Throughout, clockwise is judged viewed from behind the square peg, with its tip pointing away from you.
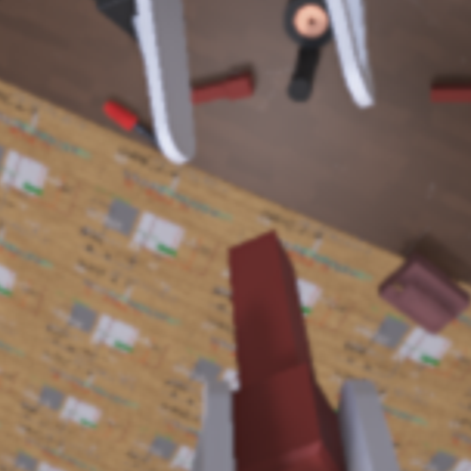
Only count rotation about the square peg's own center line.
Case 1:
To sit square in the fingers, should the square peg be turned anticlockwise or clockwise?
clockwise
